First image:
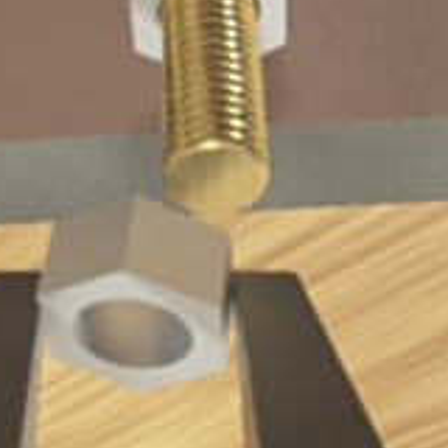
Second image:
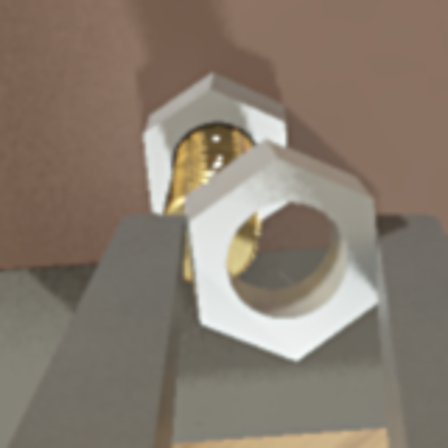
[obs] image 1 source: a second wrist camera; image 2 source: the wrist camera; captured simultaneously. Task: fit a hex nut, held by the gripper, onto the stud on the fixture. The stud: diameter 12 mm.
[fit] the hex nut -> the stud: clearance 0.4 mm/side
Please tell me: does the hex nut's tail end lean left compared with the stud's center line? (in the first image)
Yes

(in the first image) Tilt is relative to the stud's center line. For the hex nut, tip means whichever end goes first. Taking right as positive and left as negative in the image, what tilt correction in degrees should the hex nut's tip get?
-8°

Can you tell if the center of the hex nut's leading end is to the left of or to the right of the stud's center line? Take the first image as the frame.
Left

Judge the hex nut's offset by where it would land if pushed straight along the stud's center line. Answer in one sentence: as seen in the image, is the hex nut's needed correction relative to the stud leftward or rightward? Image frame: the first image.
Its needed correction is rightward.

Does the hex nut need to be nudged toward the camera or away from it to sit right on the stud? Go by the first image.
Toward it

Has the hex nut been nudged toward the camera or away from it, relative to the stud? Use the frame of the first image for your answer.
Away from it

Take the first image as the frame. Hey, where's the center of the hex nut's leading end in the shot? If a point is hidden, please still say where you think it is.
(145, 258)

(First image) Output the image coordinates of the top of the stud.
(216, 181)

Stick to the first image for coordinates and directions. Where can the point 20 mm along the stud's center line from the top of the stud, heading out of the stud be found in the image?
(223, 322)

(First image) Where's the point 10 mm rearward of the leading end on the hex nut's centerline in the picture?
(133, 333)

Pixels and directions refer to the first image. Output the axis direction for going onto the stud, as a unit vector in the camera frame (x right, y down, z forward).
[0.00, -0.77, 0.64]

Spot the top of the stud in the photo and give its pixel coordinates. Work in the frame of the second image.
(207, 239)

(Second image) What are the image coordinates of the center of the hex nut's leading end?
(274, 234)

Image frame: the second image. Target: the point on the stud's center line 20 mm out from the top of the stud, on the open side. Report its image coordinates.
(198, 303)

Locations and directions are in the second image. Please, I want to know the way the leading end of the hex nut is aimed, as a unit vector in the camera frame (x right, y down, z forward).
[-0.14, -0.27, 0.95]

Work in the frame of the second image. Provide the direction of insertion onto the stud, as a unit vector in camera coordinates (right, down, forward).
[0.00, -0.33, 0.94]

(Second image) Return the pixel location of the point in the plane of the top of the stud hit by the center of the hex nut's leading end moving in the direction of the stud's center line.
(274, 210)

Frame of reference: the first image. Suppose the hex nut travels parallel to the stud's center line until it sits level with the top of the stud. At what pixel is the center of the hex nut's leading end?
(145, 203)
